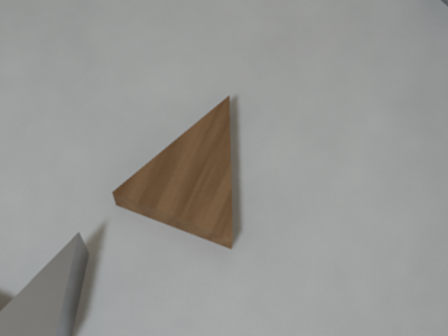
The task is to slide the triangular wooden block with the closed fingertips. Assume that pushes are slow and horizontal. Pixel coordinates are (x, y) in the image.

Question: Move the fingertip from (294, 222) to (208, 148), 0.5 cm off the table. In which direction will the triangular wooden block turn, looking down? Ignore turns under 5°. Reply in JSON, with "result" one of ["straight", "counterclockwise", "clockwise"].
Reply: {"result": "counterclockwise"}
